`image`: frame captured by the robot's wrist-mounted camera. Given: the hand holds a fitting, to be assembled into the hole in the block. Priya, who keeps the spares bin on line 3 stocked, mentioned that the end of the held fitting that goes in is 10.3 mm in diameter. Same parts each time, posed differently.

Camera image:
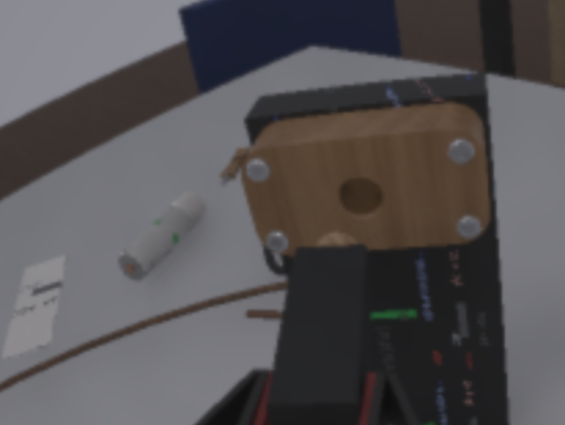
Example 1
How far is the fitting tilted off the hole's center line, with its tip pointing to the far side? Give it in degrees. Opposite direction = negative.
0
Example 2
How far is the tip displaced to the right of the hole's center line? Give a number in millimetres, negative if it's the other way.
-2.0
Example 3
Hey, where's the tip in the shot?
(337, 250)
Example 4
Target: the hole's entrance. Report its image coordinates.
(360, 198)
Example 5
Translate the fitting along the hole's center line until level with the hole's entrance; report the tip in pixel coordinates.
(349, 206)

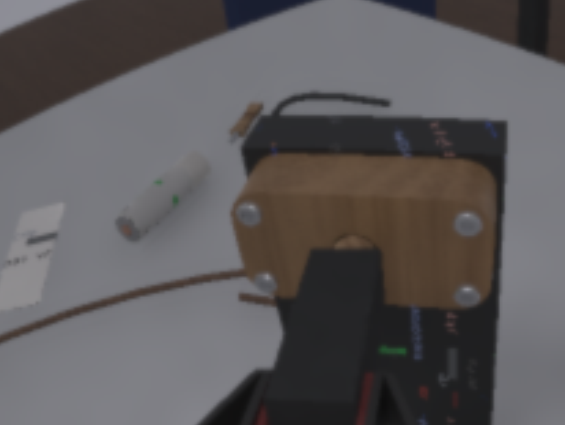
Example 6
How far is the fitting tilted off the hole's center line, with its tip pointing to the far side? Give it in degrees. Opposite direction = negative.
6
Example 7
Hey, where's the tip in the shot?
(355, 254)
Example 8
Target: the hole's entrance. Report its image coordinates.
(355, 253)
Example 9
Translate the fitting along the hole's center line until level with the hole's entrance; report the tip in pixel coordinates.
(357, 248)

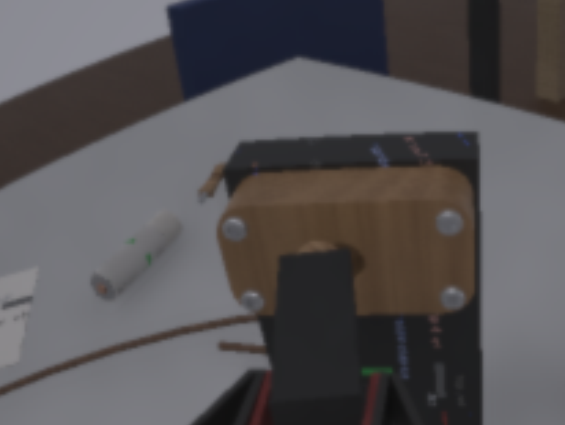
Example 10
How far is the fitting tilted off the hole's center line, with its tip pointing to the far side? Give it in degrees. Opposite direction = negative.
4
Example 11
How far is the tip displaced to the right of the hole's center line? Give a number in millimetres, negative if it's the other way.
-5.4
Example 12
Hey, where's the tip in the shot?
(318, 258)
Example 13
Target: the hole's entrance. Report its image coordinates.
(340, 263)
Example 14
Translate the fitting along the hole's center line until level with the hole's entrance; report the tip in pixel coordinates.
(321, 249)

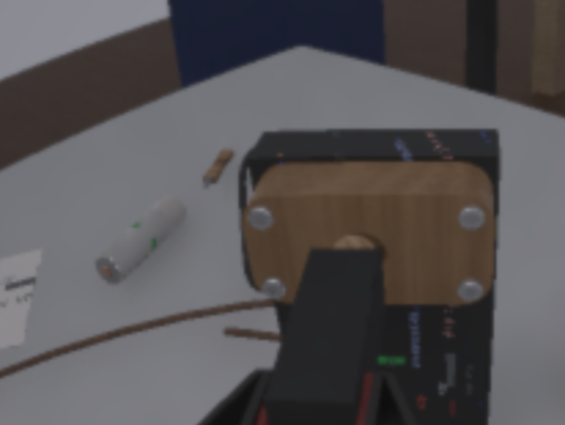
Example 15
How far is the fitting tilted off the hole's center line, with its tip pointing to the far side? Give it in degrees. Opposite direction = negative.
0
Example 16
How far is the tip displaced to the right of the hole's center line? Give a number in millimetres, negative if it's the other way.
-2.0
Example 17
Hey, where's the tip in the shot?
(355, 253)
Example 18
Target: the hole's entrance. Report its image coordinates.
(363, 253)
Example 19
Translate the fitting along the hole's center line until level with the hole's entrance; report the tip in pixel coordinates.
(359, 232)

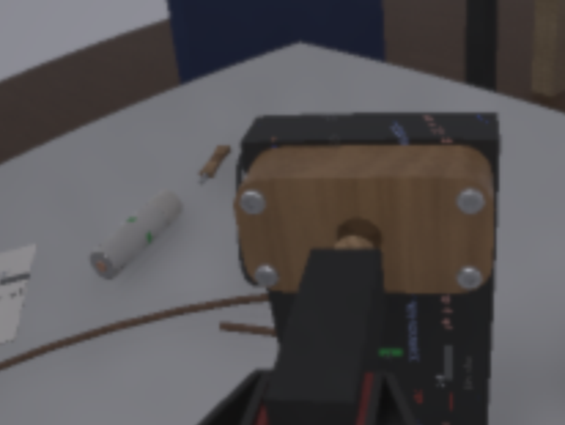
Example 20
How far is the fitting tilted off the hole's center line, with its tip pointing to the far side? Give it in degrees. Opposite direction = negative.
0
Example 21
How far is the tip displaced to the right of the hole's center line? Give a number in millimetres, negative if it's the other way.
0.0
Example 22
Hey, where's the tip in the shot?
(355, 254)
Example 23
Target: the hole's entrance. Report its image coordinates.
(358, 239)
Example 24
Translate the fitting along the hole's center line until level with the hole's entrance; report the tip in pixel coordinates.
(358, 239)

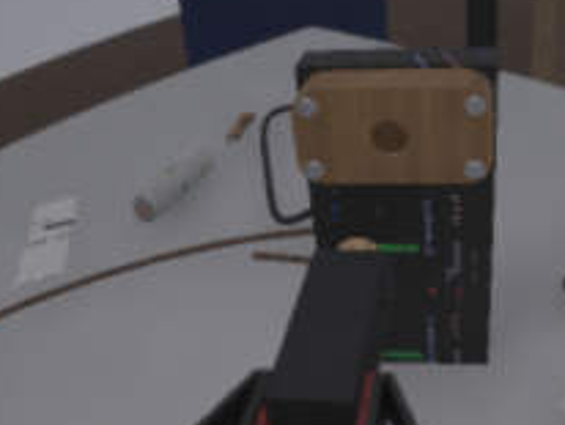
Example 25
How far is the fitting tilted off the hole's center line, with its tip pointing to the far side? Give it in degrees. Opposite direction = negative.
0
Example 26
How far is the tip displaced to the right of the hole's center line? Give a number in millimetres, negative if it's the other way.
-0.7
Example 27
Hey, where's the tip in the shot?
(359, 256)
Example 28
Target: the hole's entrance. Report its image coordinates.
(388, 138)
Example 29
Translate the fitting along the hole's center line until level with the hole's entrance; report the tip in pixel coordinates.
(385, 141)

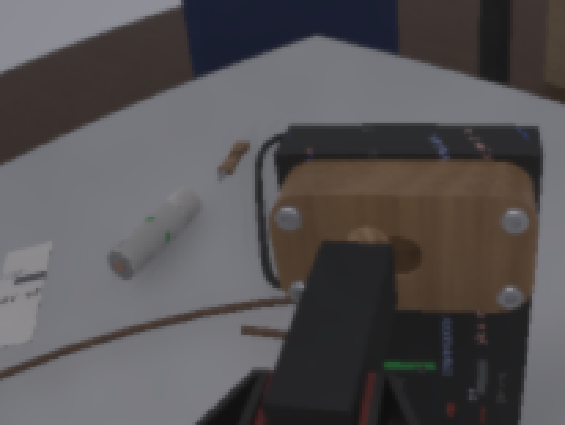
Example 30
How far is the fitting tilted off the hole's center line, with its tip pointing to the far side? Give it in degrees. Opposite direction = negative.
-4
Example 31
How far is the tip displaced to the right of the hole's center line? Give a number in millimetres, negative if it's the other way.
-7.0
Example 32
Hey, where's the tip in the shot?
(369, 244)
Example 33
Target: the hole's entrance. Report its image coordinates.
(397, 257)
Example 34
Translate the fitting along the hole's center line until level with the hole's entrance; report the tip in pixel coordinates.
(369, 241)
